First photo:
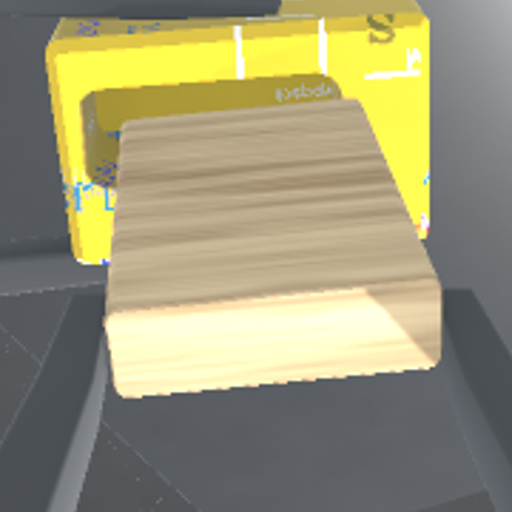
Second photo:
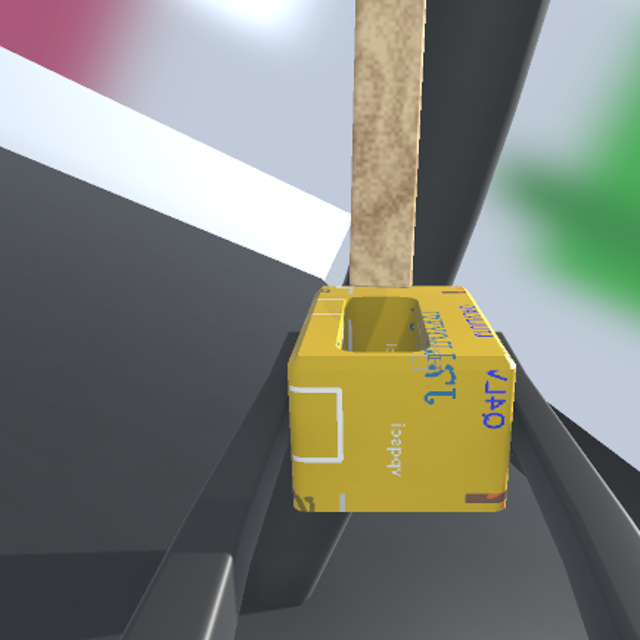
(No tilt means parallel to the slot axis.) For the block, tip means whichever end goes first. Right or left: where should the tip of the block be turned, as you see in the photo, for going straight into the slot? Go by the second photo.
right
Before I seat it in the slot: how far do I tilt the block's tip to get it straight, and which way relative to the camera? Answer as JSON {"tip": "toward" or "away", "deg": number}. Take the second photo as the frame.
{"tip": "away", "deg": 2.2}
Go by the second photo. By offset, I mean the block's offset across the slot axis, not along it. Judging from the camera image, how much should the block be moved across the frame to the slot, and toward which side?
1 mm toward the right
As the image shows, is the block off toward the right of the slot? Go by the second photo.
No
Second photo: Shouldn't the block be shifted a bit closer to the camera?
Yes
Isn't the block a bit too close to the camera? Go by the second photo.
No
